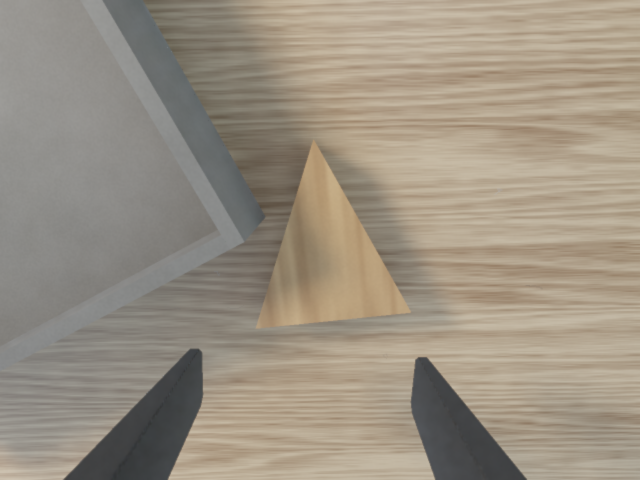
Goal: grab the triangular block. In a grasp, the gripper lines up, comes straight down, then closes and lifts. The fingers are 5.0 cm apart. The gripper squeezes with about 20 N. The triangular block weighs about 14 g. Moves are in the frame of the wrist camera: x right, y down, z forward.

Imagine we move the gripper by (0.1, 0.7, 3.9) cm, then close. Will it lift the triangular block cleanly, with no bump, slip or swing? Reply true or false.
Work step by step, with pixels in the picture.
Open fingertips: (242, 354) and (388, 359)
Their height above the table: 0.9 cm
Way in: clear.
Between the pads: nothing. They close 0.6 cm to the side of it.
Answer: false
